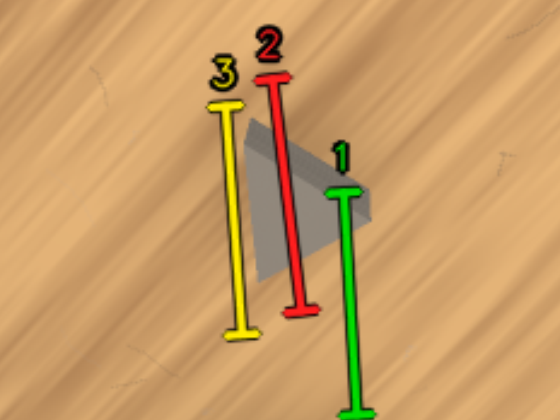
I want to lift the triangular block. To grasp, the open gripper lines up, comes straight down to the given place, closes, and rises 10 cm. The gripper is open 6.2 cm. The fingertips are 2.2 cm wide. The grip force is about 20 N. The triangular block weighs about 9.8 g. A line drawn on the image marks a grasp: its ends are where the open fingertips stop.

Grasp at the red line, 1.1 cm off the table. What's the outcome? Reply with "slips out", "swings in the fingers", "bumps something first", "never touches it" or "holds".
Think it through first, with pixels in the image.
Open fingertips: (272, 79) and (301, 311)
Way in: clear.
The fingers overlap it by 1.0 cm from their tips.
Width at the pads: 3.5 cm
Once gripped, the pads press on it head-on.
Weight: about 9.8 g
Center of mass: (293, 200), 0.3 cm horizontally from the middle of where it's gripped
The pads can hold that.
Answer: holds
